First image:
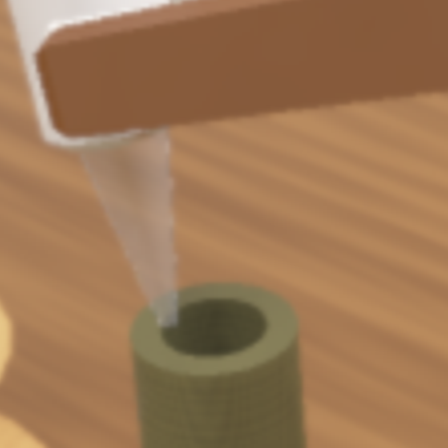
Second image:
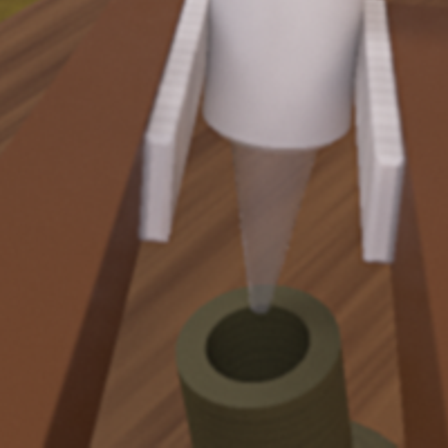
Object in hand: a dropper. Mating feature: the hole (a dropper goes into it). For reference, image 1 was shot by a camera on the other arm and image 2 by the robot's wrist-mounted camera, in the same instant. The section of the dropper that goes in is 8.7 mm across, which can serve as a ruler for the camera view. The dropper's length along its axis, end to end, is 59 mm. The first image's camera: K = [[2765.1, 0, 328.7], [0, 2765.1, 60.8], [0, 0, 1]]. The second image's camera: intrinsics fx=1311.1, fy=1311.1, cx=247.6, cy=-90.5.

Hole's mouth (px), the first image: (214, 327)
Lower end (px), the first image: (168, 323)
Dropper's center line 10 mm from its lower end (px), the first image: (143, 222)
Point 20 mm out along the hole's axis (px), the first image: (198, 135)
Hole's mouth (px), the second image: (257, 342)
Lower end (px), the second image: (260, 307)
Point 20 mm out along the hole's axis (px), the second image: (231, 168)
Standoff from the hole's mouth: 0.4 mm
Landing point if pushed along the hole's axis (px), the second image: (260, 310)
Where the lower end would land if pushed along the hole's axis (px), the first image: (169, 326)
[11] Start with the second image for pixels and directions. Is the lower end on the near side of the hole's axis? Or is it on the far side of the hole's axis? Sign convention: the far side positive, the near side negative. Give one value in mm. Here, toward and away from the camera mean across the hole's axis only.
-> 4.1
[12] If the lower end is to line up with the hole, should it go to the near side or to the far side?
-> Near side
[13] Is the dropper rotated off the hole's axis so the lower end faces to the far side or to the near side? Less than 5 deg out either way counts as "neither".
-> Near side
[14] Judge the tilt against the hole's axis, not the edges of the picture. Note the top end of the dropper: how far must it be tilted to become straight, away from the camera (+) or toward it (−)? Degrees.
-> -8.8°
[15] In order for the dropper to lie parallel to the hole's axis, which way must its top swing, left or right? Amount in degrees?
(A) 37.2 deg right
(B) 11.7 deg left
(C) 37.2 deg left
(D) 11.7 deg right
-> B
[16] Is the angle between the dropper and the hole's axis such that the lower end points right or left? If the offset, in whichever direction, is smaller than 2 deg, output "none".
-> Left
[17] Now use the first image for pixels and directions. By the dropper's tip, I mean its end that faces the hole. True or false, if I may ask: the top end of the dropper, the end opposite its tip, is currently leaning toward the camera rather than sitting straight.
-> False
